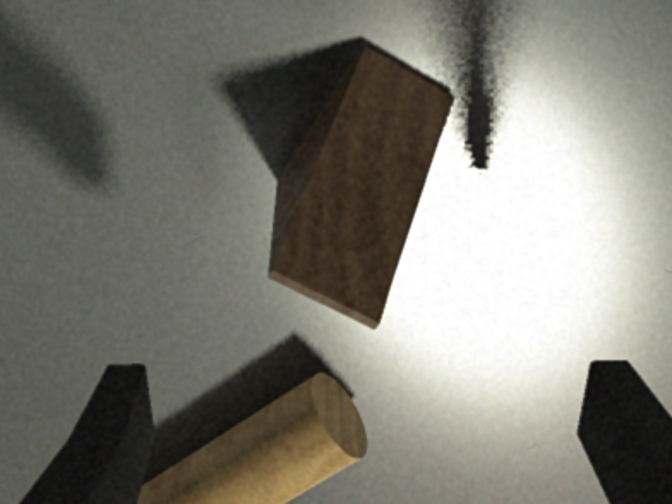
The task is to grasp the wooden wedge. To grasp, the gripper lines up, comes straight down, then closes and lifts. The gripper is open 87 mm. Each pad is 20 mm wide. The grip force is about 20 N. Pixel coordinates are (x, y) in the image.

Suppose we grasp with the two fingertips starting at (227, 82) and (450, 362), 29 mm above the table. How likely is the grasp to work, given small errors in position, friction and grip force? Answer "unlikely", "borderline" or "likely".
likely
